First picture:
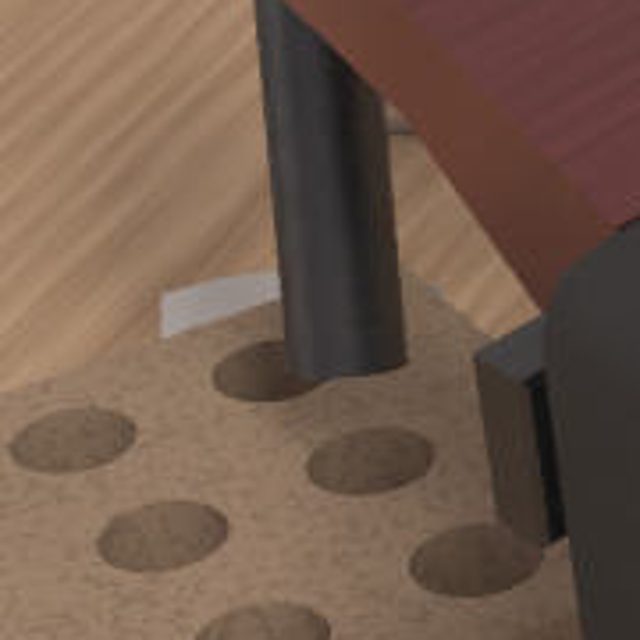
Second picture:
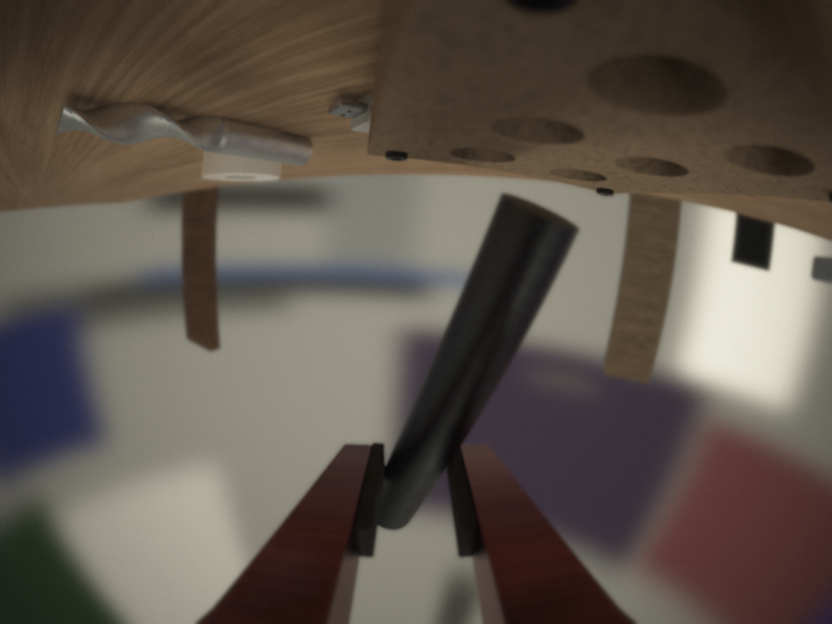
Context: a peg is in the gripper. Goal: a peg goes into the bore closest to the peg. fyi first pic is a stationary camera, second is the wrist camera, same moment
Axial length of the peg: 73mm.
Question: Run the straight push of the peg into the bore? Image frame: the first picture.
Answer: No. Tilt the peg's tail end 3° left and 21° towards the camera, pivoting on its tip. Shift the peg 0.9 mm right and 0.6 mm away from the camera. Then push it straight in.
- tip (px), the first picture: (347, 368)
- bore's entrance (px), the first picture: (370, 461)
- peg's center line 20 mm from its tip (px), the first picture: (328, 149)
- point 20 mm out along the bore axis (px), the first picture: (344, 269)
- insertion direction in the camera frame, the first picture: [0.10, 0.88, 0.46]
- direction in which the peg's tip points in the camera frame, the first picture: [0.08, 0.99, 0.11]
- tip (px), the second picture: (541, 210)
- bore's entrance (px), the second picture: (538, 132)
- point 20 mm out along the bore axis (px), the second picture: (524, 285)
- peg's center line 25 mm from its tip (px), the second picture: (470, 362)
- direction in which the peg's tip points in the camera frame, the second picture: [0.30, -0.82, -0.48]
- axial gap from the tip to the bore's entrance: 10.3 mm
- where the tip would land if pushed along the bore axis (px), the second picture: (546, 133)
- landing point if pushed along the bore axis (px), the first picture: (361, 465)
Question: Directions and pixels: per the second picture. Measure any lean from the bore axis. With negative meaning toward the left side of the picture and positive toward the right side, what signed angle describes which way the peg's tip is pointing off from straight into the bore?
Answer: +18°
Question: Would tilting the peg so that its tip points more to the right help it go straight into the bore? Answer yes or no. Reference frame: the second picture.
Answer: no
